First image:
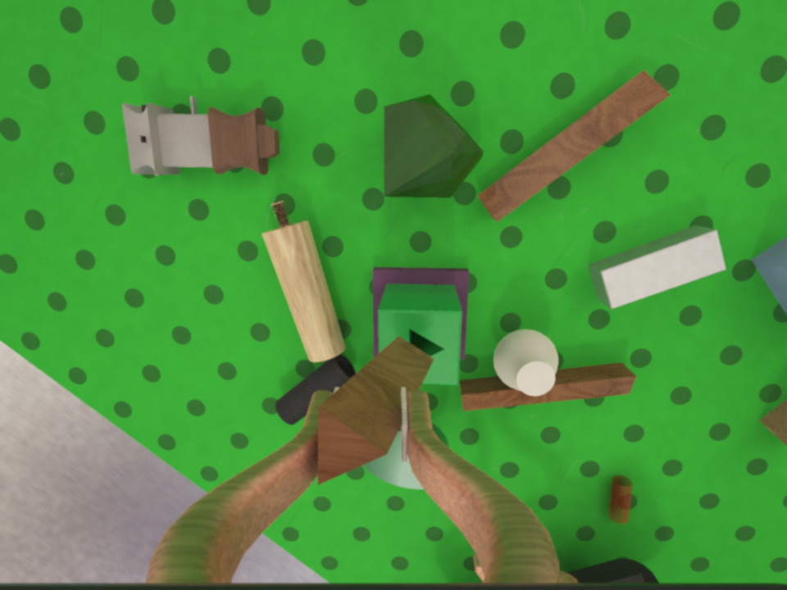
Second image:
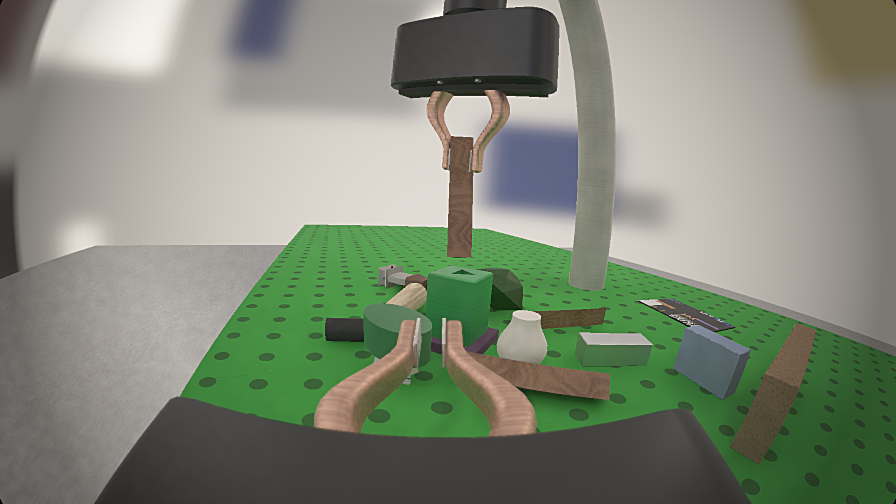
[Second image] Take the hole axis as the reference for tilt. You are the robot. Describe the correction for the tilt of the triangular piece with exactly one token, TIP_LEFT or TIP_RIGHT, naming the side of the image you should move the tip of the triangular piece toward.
TIP_LEFT
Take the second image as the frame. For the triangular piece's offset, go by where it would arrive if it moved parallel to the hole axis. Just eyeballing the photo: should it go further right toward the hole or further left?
It should go further right.
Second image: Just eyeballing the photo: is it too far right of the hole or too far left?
It's too far left.
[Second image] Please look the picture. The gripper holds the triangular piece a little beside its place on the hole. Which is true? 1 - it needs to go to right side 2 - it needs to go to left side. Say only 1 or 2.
1
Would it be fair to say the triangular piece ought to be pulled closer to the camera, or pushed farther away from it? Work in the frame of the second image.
pulled
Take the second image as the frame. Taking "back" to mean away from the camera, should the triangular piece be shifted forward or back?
forward
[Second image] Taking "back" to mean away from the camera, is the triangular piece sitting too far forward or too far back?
too far back
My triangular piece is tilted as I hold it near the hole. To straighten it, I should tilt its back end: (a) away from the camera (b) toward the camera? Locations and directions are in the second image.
b
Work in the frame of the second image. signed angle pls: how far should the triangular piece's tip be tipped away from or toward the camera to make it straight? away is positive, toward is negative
+13°
